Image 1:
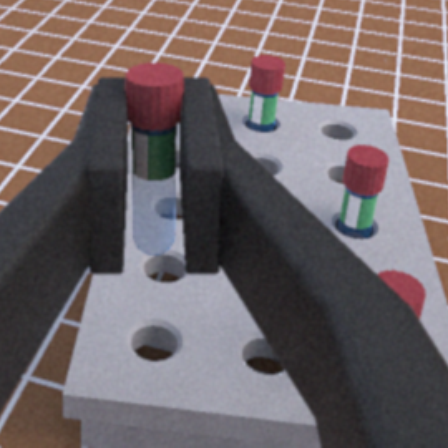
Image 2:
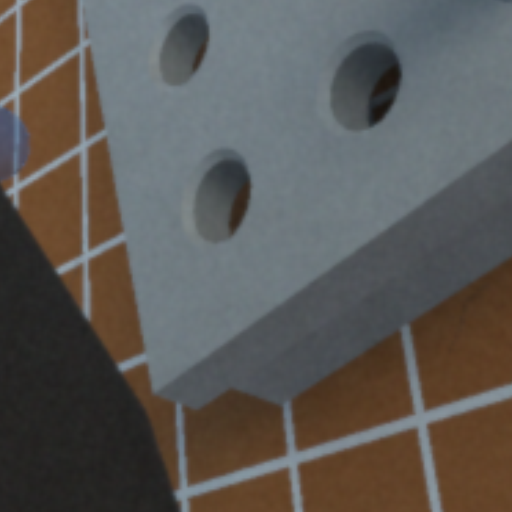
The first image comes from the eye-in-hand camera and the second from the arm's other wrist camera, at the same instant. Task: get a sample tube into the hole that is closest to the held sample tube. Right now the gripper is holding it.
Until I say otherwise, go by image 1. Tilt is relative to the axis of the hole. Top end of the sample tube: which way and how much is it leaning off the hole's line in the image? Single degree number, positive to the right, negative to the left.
-3°
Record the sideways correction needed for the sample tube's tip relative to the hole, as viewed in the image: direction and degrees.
Left, 3°
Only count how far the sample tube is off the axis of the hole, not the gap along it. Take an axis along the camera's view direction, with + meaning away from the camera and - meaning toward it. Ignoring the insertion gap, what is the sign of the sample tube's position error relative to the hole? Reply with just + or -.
-
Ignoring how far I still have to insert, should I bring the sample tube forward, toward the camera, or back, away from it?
I should bring it back.
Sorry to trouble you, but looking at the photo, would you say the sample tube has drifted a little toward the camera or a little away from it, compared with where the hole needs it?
toward
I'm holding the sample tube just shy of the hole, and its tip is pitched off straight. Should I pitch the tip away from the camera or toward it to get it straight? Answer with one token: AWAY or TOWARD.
AWAY
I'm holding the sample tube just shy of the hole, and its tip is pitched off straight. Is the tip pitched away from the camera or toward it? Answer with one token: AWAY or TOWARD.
TOWARD
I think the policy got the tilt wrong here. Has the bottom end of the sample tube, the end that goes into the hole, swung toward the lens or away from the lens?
toward
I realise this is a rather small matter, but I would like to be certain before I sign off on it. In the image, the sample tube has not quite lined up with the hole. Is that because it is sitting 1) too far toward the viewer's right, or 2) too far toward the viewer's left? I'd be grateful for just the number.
2
